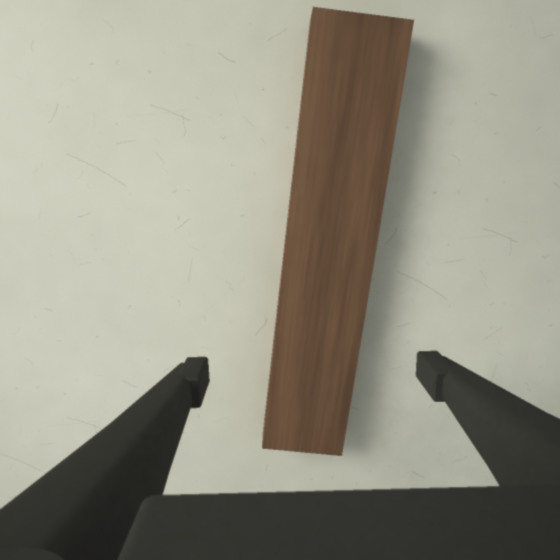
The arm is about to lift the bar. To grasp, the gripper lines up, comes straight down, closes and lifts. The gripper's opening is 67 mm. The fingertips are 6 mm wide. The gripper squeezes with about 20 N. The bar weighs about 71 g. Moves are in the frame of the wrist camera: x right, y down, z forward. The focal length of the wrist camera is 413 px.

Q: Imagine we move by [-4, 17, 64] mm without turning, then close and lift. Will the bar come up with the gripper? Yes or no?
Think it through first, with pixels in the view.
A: Open fingertips: [223, 374] and [362, 371]
Their height above the table: 11 mm
Way in: clear.
The fingers overlap it by 4 mm from their tips.
Width at the pads: 41 mm
Once gripped, the pads press on it about 10° from head-on.
Weight: about 71 g
Center of mass: [327, 256], 57 mm horizontally from the middle of where it's gripped
The pads can hold that.
Answer: Yes

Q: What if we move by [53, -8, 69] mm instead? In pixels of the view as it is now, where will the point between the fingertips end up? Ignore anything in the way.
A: [409, 320]

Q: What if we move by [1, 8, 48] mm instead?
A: [306, 362]

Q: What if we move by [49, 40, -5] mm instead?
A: [470, 498]

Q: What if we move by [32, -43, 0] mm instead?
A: [410, 234]
